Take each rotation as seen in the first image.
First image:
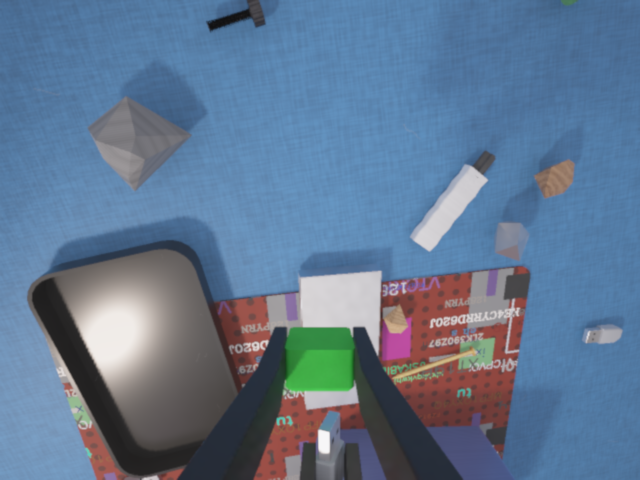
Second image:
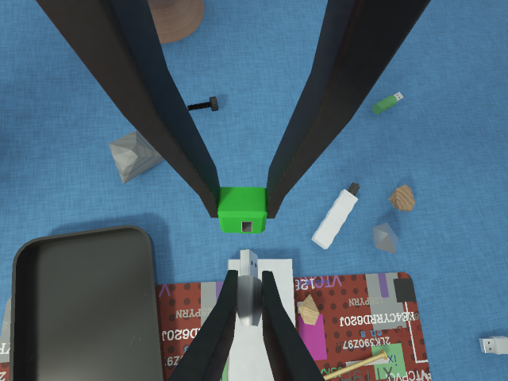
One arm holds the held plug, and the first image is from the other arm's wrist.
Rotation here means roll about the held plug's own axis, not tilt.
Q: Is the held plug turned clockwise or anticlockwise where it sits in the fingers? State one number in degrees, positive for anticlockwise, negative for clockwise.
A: -21
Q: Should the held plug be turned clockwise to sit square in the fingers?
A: No
